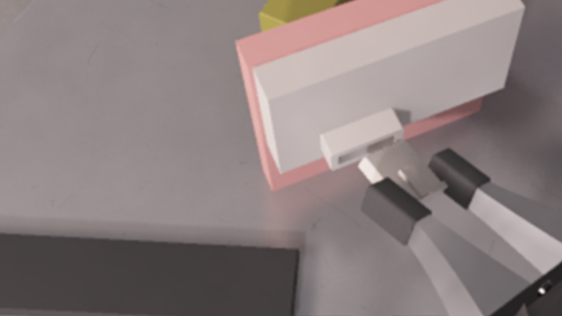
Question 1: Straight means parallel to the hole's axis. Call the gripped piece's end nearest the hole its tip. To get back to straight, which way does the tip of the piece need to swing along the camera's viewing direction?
Away from the camera
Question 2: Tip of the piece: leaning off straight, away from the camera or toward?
Toward
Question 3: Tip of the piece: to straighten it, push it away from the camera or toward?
Away
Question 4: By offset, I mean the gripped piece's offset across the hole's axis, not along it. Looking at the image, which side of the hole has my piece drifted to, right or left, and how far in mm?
Right, 3.8 mm
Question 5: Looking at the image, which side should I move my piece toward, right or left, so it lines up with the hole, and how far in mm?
Left, 3.8 mm
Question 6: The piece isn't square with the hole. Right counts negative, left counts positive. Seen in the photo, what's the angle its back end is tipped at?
-12°
